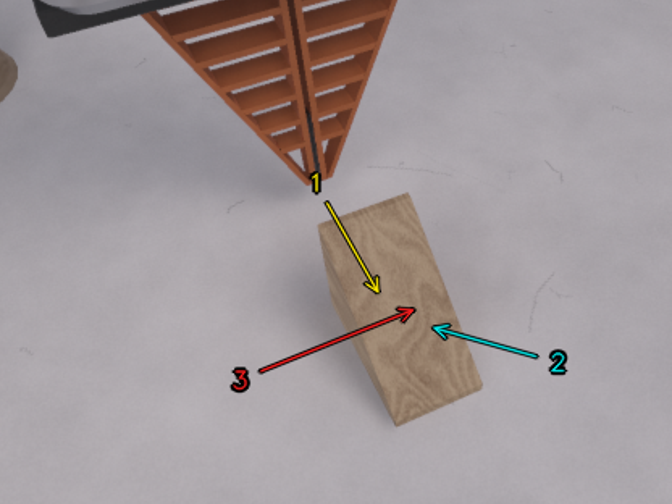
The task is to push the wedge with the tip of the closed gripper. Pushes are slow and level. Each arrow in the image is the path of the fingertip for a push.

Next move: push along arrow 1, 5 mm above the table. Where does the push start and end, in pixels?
From [326, 202] to [377, 291]

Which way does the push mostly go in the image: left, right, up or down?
down

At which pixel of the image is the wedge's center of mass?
[392, 303]

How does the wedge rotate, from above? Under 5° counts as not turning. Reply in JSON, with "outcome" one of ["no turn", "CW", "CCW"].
{"outcome": "no turn"}
